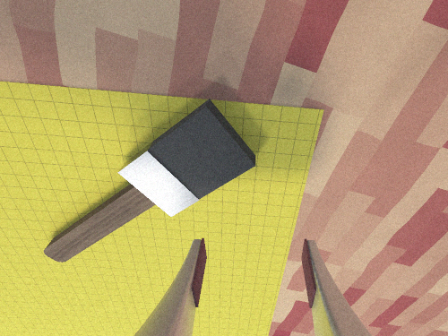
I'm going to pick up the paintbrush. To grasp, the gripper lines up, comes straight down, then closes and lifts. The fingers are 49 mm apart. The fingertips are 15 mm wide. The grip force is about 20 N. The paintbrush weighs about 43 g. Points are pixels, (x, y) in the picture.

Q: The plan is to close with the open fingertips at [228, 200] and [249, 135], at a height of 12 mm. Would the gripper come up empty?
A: Yes
